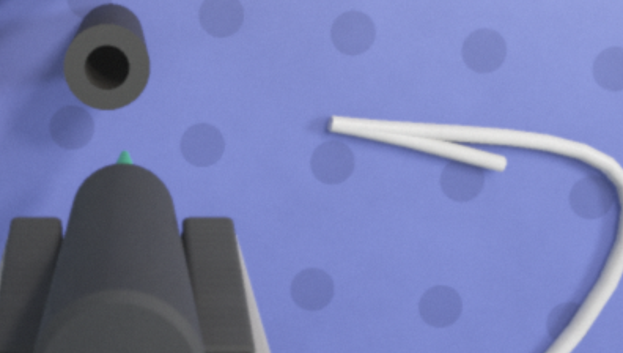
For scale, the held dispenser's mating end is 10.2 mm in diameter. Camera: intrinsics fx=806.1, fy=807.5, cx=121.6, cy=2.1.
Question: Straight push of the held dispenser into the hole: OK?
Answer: No. Swing the held dispenser's rear end 3° down in the image, pivoting on its leading end. Move the held dispenser 4.3 mm left and 19.6 mm up in the image. Then slide it straight in.

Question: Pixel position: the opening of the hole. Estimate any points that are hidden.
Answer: [107, 67]

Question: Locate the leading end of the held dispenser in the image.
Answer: [124, 154]

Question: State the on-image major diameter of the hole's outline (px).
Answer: 45

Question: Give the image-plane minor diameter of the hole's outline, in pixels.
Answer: 45

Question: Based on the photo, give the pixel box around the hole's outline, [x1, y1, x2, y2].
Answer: [84, 44, 129, 89]

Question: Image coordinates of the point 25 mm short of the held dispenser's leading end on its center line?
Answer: [123, 179]

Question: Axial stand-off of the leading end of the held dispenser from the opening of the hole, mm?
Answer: Hard to tell when looking along the axis: roughly 0 to 16 mm. A look from the side would help.

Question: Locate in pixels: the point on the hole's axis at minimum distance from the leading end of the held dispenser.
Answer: [106, 73]

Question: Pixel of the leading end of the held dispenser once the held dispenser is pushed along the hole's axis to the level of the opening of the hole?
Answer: [124, 145]

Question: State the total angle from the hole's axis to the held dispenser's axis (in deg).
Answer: 3
